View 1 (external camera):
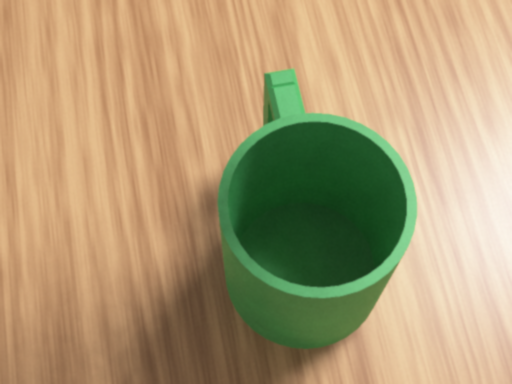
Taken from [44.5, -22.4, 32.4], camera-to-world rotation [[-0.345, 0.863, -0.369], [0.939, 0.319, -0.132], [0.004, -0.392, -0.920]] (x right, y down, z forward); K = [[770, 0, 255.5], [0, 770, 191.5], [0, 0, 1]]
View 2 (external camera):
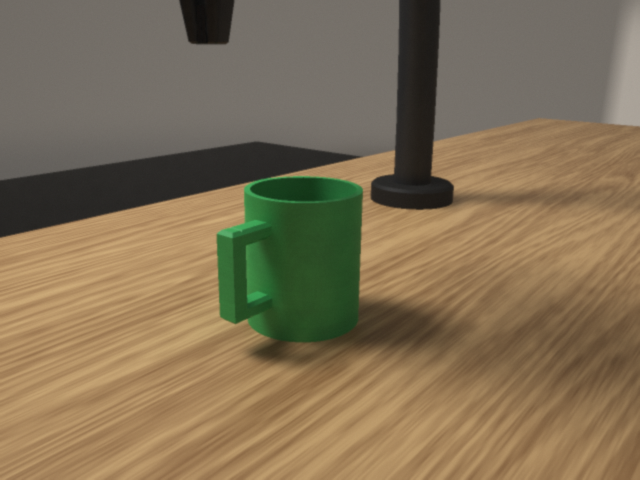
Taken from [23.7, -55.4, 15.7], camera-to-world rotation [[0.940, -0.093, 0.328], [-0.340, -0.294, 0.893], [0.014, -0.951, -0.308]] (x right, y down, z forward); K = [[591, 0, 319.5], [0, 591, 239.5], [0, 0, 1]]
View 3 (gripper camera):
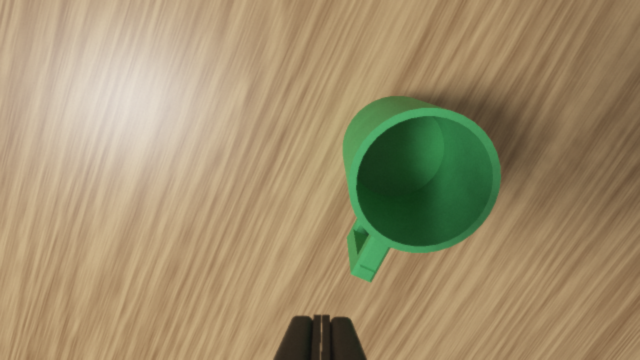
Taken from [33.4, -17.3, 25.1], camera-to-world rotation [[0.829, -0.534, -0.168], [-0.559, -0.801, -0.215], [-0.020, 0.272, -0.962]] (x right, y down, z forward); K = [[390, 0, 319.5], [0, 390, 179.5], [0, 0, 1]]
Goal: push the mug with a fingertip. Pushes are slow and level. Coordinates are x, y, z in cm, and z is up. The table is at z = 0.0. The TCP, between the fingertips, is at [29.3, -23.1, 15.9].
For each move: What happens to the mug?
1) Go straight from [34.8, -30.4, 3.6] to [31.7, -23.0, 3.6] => It slides, and turns clockwise by about 50° (seen from above).
